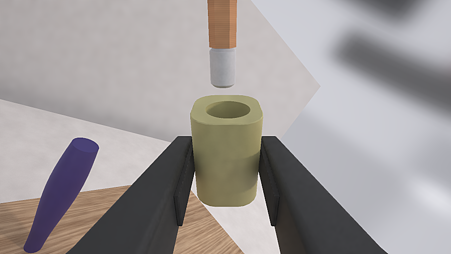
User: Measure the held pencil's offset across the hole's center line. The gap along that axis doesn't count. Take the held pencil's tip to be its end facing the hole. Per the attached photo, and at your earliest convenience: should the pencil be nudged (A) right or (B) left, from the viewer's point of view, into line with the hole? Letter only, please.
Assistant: A
